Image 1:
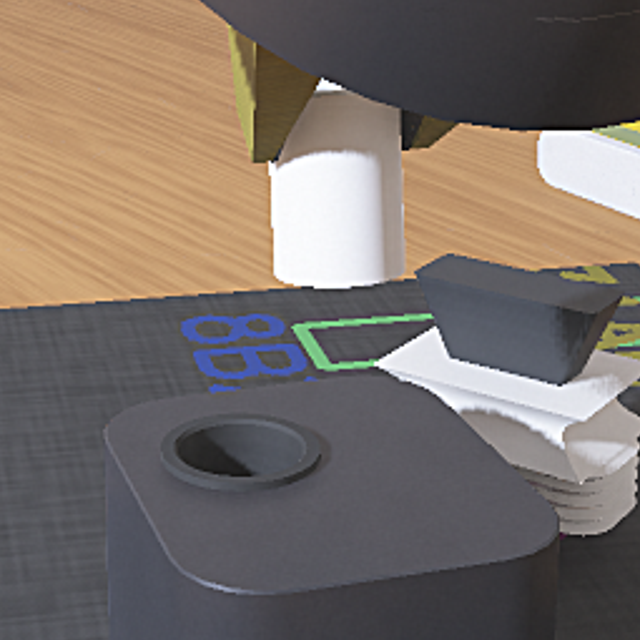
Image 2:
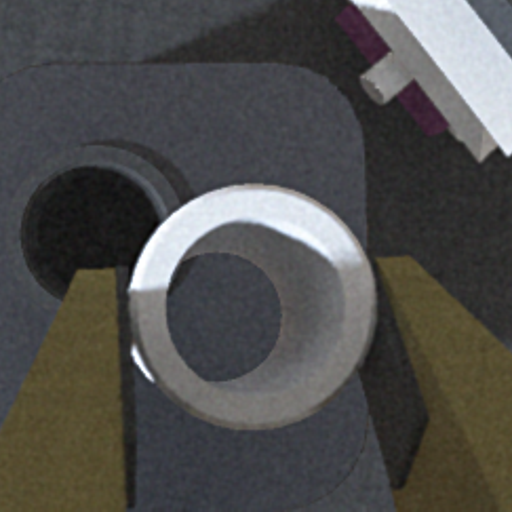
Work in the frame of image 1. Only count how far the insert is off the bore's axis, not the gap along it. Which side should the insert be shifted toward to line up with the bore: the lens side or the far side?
the far side
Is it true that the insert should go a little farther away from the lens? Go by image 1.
Yes
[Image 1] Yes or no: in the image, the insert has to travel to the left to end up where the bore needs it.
Yes
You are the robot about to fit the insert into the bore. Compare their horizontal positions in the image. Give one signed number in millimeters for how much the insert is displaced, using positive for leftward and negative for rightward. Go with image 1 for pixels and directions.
-14.1 mm
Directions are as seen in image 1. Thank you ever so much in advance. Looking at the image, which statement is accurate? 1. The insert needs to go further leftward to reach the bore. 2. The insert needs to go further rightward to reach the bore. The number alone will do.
1
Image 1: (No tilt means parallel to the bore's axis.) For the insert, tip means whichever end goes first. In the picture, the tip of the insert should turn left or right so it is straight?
left
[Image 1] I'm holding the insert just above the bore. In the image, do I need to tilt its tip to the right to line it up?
No
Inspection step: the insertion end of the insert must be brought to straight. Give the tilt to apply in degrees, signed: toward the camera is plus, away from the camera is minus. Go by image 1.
-6°
